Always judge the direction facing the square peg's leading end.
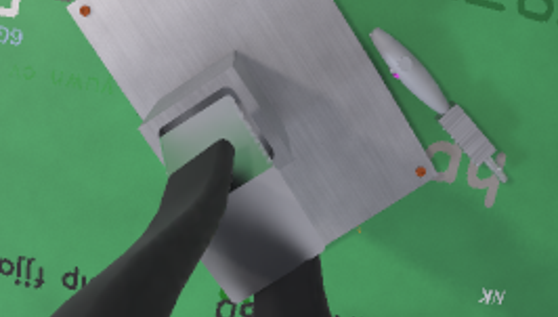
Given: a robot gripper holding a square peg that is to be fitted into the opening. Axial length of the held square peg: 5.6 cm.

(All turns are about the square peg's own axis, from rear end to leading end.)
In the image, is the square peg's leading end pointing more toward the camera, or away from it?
Away
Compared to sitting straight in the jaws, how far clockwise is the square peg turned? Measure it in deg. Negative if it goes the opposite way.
-7
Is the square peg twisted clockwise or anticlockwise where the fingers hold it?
Anticlockwise
